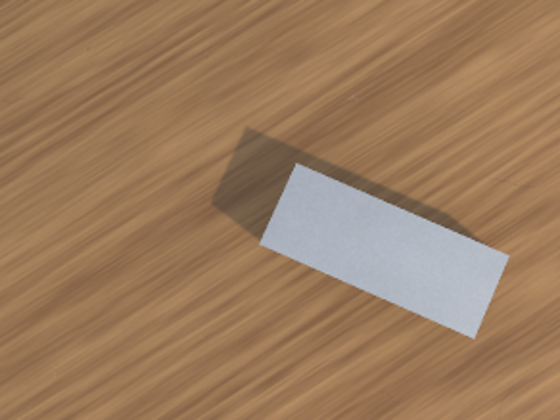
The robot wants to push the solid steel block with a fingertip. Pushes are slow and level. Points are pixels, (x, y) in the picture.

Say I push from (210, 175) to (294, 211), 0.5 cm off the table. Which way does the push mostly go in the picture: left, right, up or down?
right

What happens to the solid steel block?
It slides along with almost no turn.
